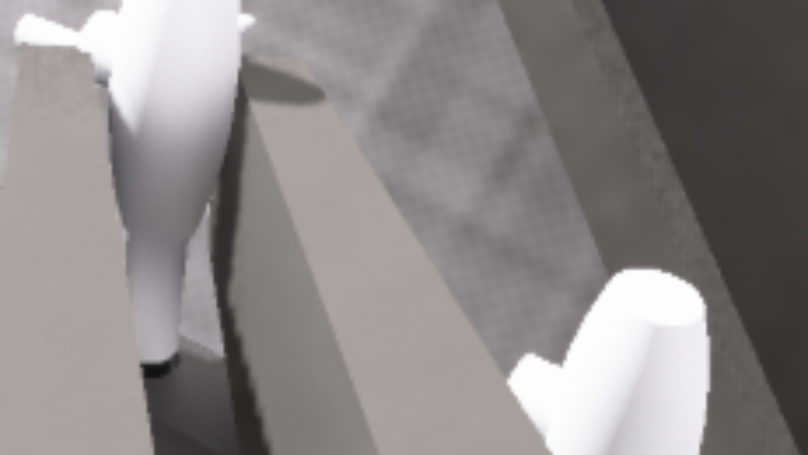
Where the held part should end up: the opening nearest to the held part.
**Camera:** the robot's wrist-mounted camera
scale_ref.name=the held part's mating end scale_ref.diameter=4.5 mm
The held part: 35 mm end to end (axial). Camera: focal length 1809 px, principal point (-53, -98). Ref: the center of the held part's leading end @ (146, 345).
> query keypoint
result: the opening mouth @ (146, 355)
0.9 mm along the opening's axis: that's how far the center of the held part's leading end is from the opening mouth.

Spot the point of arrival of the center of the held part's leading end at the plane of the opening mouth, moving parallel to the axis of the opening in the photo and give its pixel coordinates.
(145, 355)
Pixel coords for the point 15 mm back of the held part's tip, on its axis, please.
(164, 173)
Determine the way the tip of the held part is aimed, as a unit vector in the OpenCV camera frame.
[-0.04, 0.93, 0.36]
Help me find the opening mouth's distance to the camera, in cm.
14.4 cm
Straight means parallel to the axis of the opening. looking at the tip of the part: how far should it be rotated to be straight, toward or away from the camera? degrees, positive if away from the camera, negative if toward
+5°
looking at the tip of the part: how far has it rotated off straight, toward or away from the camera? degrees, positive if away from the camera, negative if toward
-5°
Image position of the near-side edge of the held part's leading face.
(145, 363)
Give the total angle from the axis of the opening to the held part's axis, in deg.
5°
